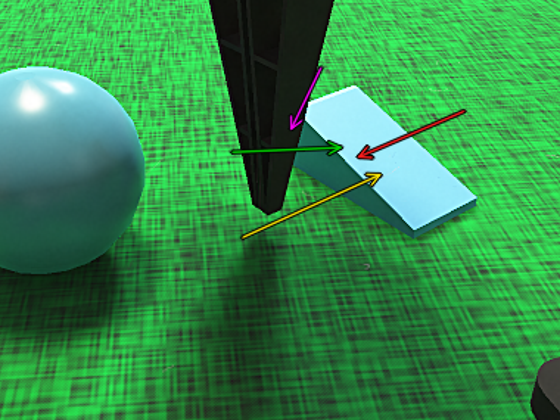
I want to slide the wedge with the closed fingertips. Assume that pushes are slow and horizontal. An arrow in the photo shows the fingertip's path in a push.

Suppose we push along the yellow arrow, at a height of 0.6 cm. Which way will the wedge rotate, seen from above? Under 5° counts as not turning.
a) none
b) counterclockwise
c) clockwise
b
